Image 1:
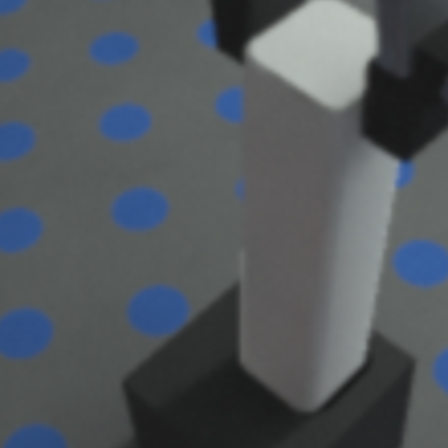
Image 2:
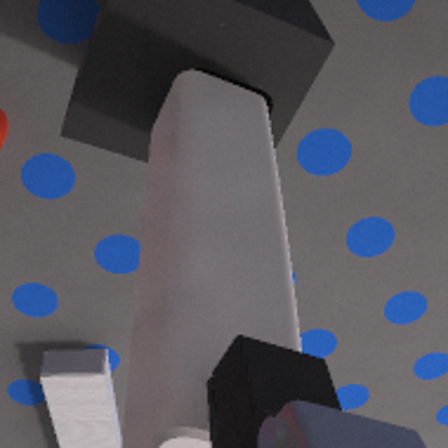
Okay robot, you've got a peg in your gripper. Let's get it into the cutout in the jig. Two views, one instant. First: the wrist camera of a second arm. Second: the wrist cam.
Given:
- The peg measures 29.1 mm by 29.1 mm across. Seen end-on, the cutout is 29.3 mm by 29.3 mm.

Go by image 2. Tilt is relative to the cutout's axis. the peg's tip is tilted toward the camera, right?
yes
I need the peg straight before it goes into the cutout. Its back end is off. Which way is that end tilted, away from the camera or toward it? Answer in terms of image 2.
Away from the camera.
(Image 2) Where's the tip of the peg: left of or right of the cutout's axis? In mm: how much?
2 mm left
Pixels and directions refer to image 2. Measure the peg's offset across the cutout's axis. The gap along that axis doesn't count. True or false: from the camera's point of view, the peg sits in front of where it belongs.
True
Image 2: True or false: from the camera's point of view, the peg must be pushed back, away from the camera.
True
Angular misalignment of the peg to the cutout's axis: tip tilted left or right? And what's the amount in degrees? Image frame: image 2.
2 degrees right
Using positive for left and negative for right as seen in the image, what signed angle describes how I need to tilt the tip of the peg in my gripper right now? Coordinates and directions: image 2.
2°
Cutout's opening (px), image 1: (311, 361)
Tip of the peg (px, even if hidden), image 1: (302, 359)
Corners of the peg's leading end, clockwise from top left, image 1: (239, 361), (298, 306), (365, 357), (306, 415)
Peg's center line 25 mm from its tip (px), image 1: (306, 313)
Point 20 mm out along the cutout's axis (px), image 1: (312, 323)
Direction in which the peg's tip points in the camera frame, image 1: [-0.09, 0.63, 0.77]
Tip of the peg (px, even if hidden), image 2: (208, 118)
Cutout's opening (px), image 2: (216, 118)
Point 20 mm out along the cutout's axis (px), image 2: (219, 150)
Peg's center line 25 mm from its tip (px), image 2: (209, 163)
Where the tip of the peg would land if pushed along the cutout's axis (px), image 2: (207, 113)
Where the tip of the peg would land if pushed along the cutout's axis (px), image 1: (302, 366)
